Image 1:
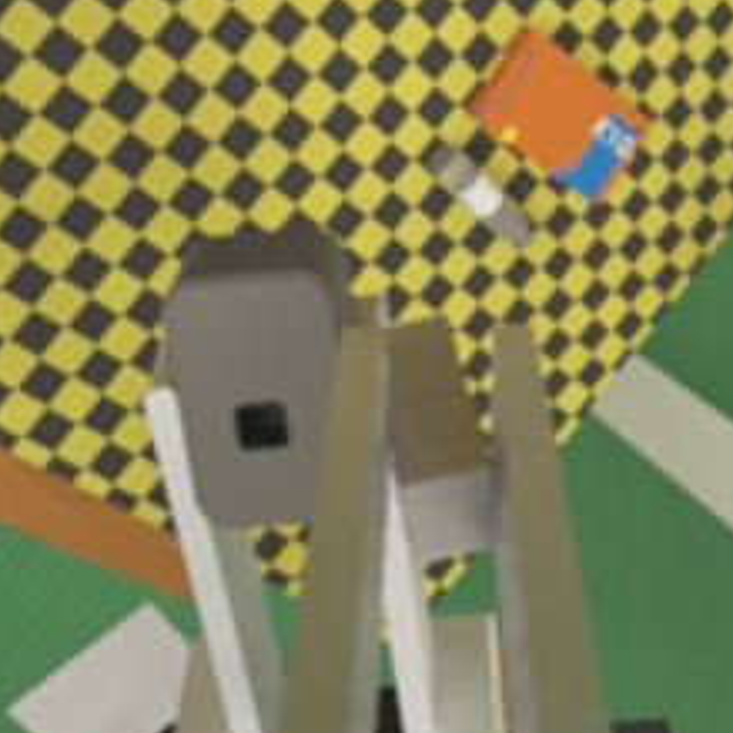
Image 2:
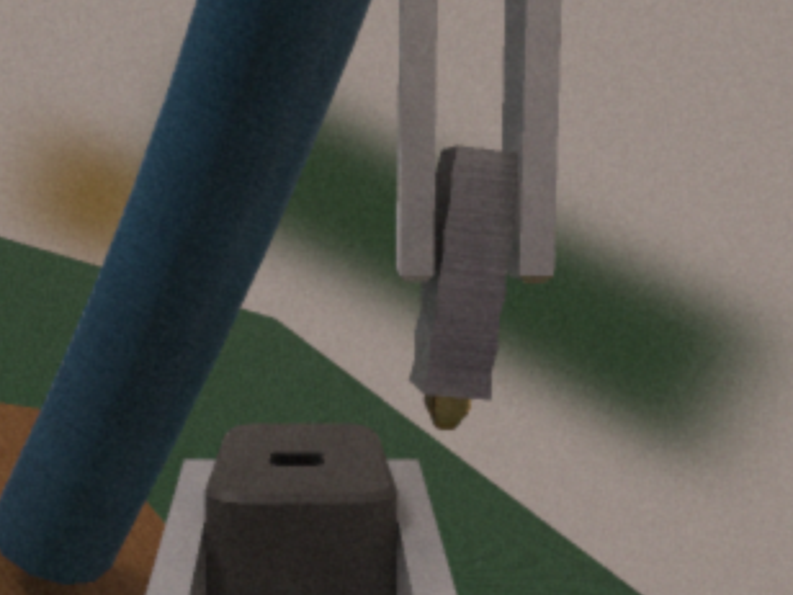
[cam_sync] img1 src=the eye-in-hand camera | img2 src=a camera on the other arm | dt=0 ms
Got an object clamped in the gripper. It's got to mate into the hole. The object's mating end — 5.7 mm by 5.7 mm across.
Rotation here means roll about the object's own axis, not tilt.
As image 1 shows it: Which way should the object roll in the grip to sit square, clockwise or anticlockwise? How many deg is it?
10.2° clockwise
